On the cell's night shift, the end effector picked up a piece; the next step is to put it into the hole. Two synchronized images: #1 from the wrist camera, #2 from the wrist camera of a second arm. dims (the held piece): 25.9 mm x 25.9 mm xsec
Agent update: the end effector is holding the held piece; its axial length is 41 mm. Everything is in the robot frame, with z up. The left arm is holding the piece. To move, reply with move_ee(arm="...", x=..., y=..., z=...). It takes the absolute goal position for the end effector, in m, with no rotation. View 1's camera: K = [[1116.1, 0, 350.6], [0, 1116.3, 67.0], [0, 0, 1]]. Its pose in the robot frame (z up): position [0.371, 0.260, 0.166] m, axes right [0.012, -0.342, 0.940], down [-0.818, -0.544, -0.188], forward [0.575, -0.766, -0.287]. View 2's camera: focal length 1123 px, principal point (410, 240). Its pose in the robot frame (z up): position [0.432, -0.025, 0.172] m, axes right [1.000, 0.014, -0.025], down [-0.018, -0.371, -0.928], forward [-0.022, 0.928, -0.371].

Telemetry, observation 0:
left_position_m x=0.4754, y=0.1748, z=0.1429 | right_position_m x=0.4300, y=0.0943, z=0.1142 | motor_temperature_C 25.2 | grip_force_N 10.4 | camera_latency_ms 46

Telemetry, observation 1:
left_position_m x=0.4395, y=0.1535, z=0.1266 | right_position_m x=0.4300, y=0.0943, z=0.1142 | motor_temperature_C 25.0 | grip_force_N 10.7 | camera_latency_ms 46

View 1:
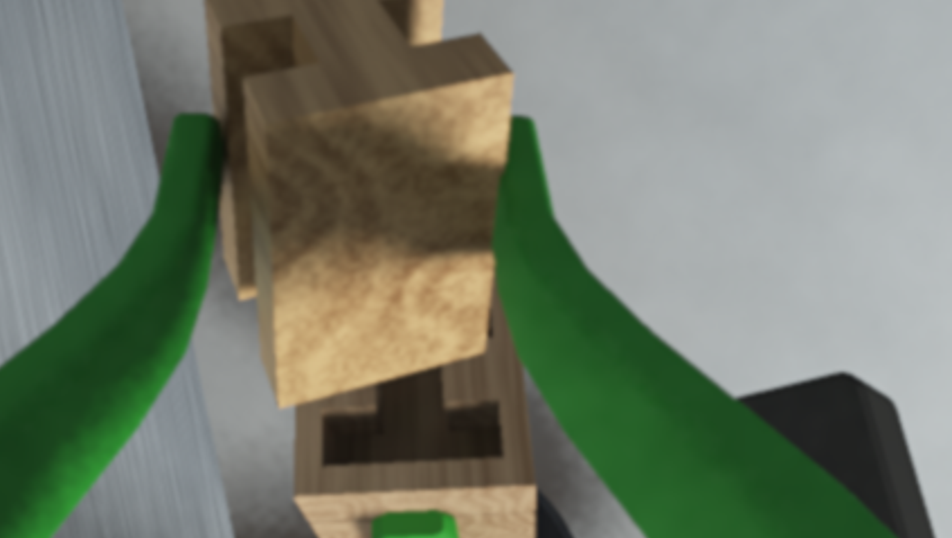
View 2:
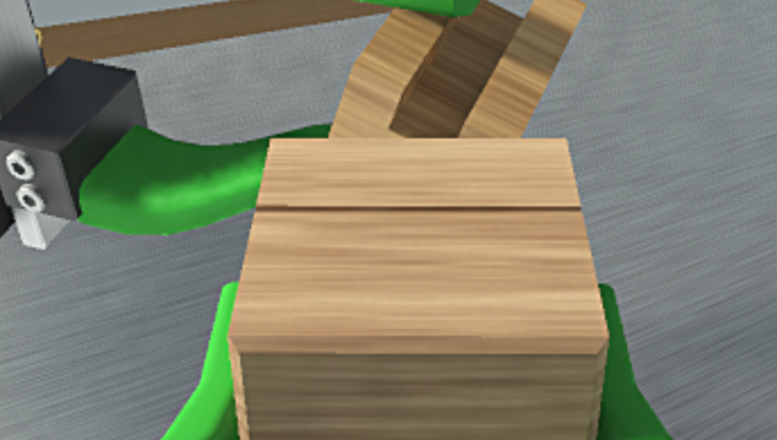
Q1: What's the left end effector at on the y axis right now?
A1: 0.1535 m
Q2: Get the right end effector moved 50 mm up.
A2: move_ee(arm="right", x=0.4300, y=0.0943, z=0.1642)
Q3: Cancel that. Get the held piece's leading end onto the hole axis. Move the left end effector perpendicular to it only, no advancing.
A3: move_ee(arm="left", x=0.4412, y=0.1524, z=0.1316)
